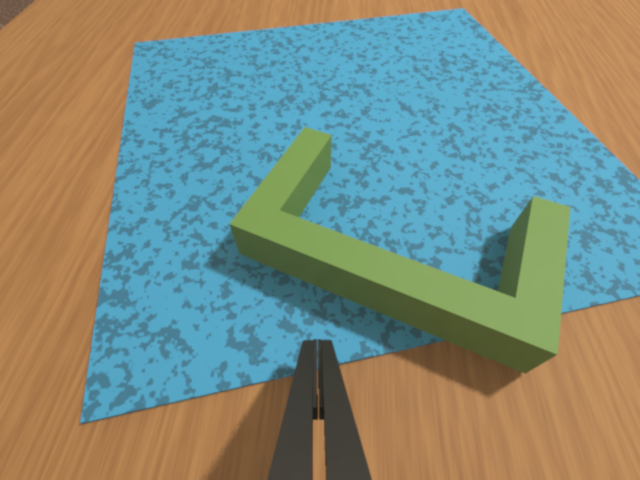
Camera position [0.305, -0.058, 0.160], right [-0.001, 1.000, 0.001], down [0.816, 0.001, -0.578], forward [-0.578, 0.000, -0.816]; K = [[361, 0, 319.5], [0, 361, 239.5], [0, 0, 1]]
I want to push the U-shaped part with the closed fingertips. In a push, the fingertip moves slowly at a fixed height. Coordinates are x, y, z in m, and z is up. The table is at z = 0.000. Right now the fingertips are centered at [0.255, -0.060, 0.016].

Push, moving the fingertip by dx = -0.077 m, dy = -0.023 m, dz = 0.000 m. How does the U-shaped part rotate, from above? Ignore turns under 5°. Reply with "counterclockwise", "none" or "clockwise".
clockwise

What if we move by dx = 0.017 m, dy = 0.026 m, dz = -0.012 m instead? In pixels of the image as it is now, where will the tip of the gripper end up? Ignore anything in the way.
[382, 395]

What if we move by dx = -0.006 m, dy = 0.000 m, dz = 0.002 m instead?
[317, 329]
